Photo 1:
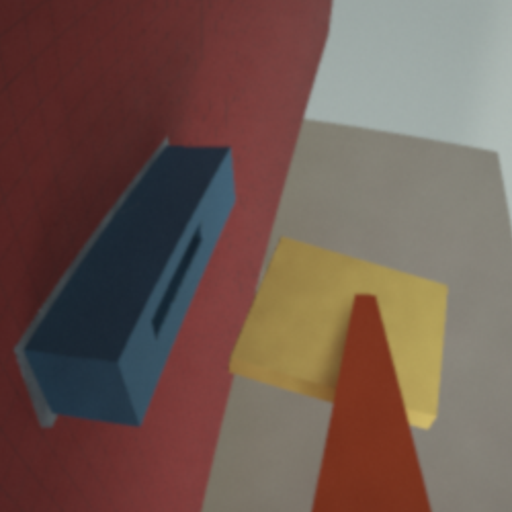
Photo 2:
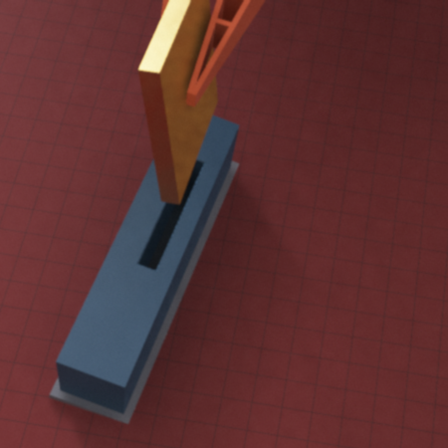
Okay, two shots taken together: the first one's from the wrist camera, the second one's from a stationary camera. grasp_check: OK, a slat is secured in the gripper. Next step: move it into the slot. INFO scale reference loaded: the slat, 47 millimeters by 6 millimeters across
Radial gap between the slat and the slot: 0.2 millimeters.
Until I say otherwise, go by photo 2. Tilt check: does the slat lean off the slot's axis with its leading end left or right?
right
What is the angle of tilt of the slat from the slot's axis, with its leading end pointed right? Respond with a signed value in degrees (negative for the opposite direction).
11
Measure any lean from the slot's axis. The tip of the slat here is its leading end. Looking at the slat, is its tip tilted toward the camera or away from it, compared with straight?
toward
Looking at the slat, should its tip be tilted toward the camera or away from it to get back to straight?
away
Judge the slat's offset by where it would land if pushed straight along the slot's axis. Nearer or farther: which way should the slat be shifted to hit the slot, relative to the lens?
Nearer
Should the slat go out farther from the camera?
No
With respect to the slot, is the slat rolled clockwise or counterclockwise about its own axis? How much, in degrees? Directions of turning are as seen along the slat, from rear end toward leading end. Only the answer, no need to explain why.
5 degrees counterclockwise
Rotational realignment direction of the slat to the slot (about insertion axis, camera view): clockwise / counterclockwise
clockwise
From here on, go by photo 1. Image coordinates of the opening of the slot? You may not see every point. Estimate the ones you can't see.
(180, 274)
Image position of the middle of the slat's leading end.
(256, 297)
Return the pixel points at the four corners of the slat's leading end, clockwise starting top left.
(281, 236), (278, 251), (227, 371), (229, 356)
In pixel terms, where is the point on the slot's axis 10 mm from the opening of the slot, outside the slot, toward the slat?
(213, 277)
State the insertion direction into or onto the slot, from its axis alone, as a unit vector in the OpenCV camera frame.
[-1.00, -0.06, 0.06]
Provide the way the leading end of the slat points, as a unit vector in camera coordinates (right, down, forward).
[-0.96, -0.28, 0.00]
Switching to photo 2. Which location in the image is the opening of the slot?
(172, 211)
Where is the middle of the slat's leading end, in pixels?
(190, 149)
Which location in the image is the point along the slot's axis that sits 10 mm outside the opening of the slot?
(174, 195)
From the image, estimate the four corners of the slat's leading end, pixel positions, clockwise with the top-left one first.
(200, 99), (217, 101), (179, 204), (161, 201)
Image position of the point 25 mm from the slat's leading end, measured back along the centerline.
(183, 88)
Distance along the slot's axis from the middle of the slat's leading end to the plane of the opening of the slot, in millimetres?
24 mm
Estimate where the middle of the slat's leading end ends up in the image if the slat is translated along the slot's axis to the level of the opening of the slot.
(184, 191)
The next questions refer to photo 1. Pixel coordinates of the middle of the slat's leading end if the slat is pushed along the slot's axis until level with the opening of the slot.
(169, 291)
